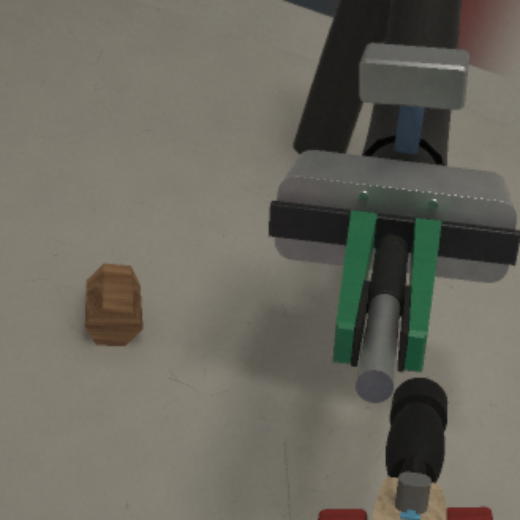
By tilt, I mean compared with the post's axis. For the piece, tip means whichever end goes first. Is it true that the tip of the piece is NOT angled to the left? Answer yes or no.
yes
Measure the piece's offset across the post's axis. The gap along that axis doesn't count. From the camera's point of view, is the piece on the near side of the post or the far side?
The near side.
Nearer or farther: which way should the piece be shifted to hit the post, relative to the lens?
Farther
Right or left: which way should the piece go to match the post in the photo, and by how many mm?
Left, 14.1 mm
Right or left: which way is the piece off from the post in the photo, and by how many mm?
Right, 14.1 mm
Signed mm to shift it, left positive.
14.1 mm
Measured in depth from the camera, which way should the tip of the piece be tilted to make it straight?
Toward the camera
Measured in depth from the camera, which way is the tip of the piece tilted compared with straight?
Away from the camera
